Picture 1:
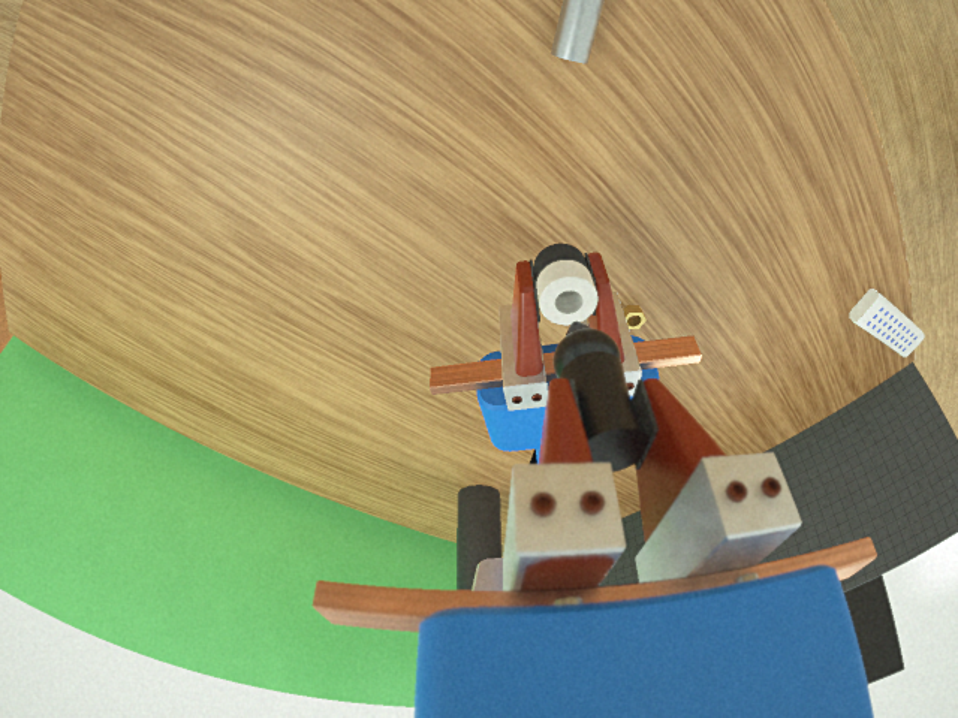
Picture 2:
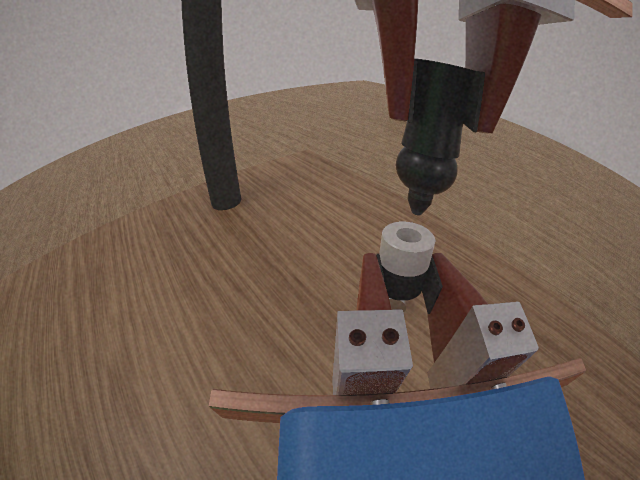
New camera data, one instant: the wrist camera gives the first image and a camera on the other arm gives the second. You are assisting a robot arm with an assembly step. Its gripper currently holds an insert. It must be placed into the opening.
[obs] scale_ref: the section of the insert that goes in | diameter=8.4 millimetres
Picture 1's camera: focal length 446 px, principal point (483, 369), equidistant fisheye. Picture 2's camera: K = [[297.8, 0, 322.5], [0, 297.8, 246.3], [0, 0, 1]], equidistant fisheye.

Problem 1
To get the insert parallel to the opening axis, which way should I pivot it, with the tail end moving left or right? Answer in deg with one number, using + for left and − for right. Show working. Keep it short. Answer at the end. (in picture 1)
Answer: Tip at (575, 325)
30 mm back along its center line: (597, 394)
If it were straight, that would be at (592, 395)
The difference has a component of 5.4 px right
At about 3.7 px/mm, that's 5.4 / 3.7 = 1.5 mm
Its tail end leans asin(1.5 / 30) = 3° that way, so its tip points left
Answer: 3
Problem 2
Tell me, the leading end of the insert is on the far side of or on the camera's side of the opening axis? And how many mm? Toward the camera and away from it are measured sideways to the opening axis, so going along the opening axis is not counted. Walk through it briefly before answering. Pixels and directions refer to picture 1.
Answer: Picture 1: tip at (575, 325), opening at (569, 302)
Picture 2: tip at (416, 212), opening at (409, 235)
Let g be the gap along the axis, d the offset away from picture 1's camera, and s the offset to the right in picture 1
s ≈ 0.3 mm
In picture 1 it looks 7.6 mm out along the axis: 0.59 g + 0.8 d = 7.6
In picture 2 it looks 7.9 mm out along the axis: 0.85 g - 0.46 d + 0.25 s = 7.9
Solving: g = 10.3 mm, d = 1.9 mm
Answer: 1.9 mm to the far side
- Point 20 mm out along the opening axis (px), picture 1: (578, 341)
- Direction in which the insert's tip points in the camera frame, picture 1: [-0.05, -0.69, 0.72]
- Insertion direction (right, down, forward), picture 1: [0.00, -0.69, 0.72]
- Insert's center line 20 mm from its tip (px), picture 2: (428, 156)
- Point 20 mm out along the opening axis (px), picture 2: (417, 184)
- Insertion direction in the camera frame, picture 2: [0.00, 0.81, 0.58]
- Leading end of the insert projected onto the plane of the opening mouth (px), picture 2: (411, 237)
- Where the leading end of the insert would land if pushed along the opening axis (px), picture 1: (571, 306)
